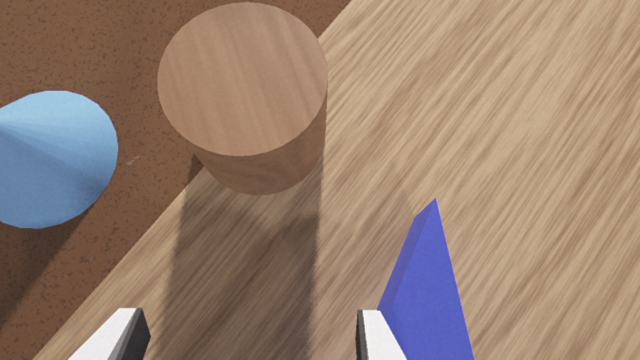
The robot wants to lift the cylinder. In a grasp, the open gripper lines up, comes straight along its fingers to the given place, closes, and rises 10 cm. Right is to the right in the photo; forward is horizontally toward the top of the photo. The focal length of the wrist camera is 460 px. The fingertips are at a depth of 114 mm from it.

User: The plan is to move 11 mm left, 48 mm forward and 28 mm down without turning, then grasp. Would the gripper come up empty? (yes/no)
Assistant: yes
